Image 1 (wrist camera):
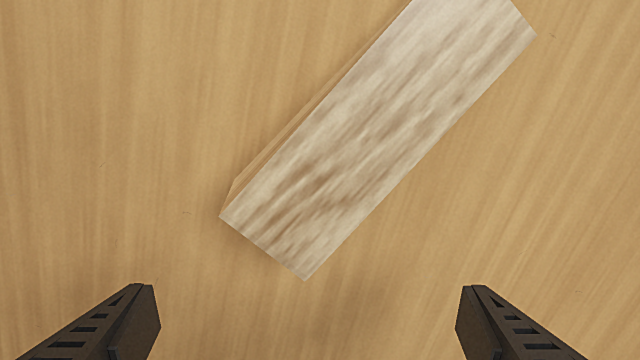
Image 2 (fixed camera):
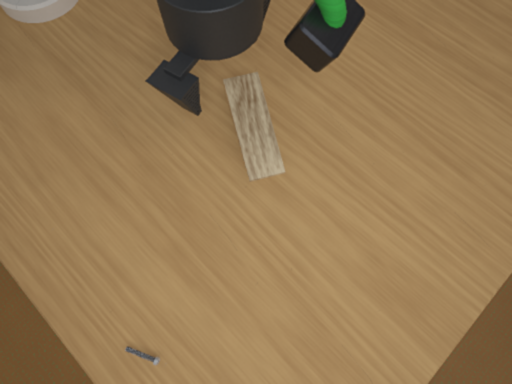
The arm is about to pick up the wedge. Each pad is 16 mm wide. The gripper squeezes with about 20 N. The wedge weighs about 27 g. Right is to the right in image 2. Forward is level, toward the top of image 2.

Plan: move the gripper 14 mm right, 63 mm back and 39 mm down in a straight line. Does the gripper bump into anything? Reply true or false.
true
